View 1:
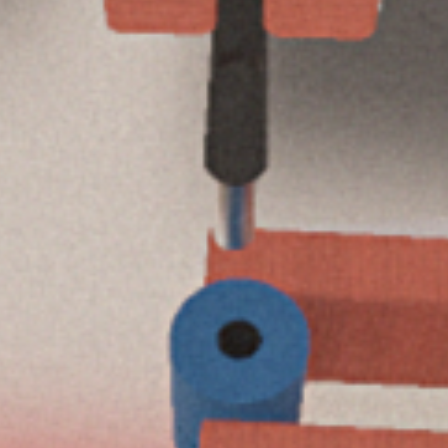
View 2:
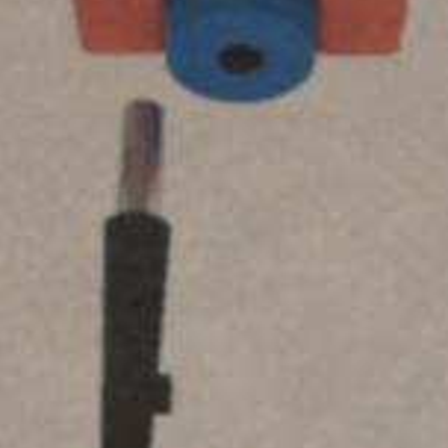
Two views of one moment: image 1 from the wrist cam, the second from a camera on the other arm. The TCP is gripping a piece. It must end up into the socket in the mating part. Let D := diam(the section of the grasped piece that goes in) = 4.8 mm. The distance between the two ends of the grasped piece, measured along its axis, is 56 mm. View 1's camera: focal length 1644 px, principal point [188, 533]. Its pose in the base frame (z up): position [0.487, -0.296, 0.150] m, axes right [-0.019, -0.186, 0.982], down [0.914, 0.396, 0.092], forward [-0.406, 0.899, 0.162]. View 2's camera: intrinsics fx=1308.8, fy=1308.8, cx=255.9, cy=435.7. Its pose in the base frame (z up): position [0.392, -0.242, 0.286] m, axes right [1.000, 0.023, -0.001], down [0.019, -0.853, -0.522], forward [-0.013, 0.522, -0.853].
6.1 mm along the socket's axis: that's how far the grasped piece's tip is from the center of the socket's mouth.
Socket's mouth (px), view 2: [240, 59]
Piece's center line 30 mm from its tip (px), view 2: [130, 363]
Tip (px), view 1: [233, 234]
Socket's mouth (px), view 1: [239, 339]
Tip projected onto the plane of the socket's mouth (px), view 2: [145, 64]
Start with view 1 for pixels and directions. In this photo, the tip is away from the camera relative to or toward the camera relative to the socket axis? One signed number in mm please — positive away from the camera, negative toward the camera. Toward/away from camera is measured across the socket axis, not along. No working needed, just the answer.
10.5
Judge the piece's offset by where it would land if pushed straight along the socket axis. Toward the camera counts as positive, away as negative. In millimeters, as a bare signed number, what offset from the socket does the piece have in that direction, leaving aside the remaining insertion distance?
-10.5
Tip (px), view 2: [143, 111]
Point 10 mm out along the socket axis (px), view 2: [240, 137]
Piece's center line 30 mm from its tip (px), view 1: [238, 63]
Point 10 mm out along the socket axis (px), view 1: [240, 295]
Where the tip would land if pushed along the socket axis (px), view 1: [233, 262]
